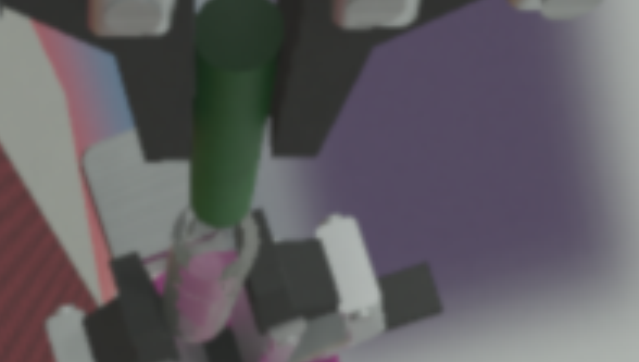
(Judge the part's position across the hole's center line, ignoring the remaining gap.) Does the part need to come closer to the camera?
Yes.
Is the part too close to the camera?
No.
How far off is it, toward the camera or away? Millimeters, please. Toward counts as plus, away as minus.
-1.2 mm
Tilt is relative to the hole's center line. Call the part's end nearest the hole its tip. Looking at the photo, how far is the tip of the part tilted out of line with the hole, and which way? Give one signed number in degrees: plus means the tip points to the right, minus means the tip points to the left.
4°
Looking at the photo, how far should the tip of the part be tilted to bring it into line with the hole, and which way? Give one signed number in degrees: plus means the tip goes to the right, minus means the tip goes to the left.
-4°
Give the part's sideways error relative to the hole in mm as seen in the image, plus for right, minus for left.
-0.9 mm
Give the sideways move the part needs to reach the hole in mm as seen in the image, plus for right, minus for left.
+0.9 mm
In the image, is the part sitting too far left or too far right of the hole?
Left
